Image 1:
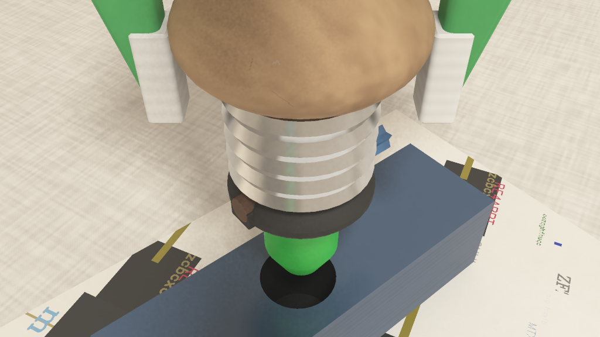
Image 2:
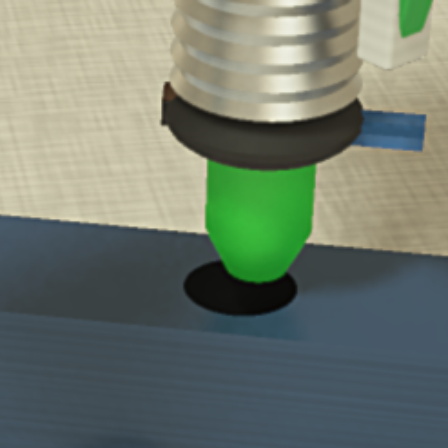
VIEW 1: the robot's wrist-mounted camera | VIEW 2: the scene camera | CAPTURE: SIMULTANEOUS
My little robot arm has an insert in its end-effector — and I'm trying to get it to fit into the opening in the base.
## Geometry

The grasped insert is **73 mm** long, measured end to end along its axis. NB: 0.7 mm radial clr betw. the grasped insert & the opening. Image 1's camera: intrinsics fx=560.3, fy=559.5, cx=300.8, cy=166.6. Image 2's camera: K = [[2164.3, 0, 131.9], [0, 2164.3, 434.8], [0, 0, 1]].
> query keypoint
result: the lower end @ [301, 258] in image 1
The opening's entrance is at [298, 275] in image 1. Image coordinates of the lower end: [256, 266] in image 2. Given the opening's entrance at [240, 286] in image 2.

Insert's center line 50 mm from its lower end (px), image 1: [301, 85]
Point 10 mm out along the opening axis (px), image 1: [297, 249]
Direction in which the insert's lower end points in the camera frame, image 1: [0.00, 0.73, 0.68]
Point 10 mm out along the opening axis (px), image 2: [243, 231]
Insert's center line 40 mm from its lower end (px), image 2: [268, 31]
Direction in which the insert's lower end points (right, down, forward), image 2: [-0.01, 0.83, 0.56]
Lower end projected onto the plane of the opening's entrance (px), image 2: [255, 283]
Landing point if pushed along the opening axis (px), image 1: [301, 266]

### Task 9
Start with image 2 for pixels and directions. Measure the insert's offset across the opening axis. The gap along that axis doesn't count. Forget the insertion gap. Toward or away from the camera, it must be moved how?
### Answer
Toward the camera

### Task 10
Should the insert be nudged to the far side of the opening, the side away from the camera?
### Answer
No

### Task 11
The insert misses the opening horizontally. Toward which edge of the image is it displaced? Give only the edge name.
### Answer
right

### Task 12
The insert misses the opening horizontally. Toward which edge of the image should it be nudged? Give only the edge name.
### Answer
left
